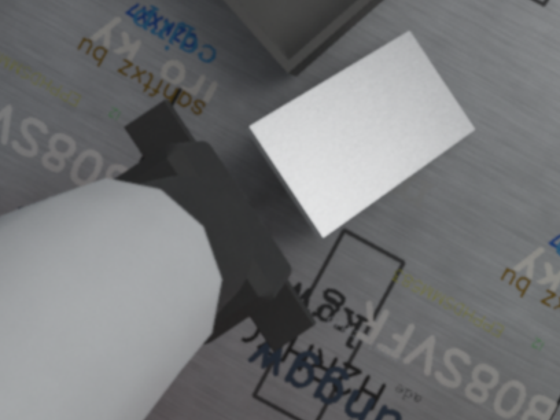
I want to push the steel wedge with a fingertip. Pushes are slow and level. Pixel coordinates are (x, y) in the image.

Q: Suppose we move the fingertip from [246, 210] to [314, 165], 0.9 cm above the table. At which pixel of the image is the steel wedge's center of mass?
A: [345, 143]

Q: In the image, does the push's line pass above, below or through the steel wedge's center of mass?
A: Through it

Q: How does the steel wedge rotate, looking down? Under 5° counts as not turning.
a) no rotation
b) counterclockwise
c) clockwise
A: a
